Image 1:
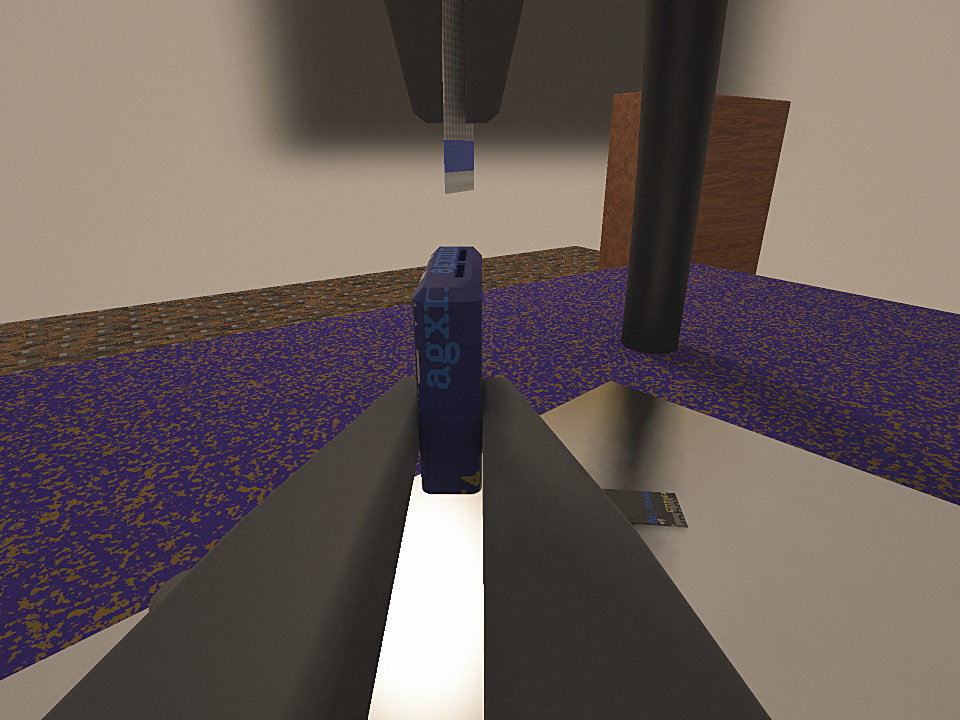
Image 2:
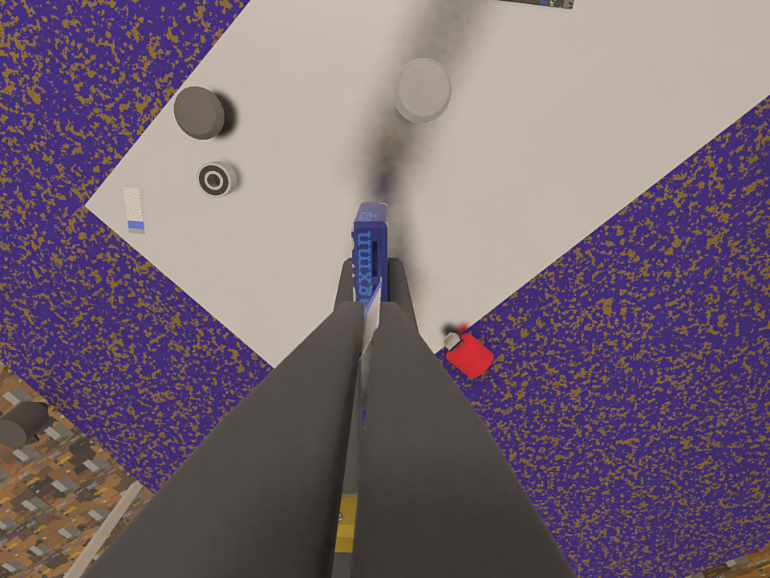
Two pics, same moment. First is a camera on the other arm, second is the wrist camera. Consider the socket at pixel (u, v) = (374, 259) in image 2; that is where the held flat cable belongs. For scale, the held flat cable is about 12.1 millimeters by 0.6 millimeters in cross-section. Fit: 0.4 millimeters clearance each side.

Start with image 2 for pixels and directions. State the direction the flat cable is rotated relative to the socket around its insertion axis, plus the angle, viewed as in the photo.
clockwise, 26°

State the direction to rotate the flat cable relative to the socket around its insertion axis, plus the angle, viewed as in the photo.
counterclockwise, 26°

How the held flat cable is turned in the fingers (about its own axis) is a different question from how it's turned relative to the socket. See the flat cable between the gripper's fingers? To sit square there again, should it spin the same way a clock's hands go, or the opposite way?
It should spin the opposite way to a clock's hands, by 26°.

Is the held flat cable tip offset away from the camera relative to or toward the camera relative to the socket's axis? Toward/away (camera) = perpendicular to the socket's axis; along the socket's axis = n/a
Away
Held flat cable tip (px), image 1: x=460, y=191
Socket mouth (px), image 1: x=462, y=254
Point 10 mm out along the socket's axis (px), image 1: x=462, y=210
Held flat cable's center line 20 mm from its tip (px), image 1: x=458, y=84
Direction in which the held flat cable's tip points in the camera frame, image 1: [0.00, 0.93, 0.38]
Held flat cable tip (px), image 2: x=373, y=292
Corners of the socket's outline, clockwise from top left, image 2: x=372, y=242, x=376, y=242, x=376, y=277, x=373, y=277
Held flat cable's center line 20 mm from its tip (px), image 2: x=370, y=318
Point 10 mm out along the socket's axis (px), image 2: x=373, y=268
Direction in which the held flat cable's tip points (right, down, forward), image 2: [0.01, -0.36, 0.93]
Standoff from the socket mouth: 14.6 mm
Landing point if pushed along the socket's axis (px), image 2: x=374, y=278
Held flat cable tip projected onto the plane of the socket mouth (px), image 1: x=461, y=260

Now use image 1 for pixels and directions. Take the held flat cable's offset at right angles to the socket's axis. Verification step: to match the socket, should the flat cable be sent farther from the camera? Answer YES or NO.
YES

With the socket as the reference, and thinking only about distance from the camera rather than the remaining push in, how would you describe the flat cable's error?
Closer to the camera than the target
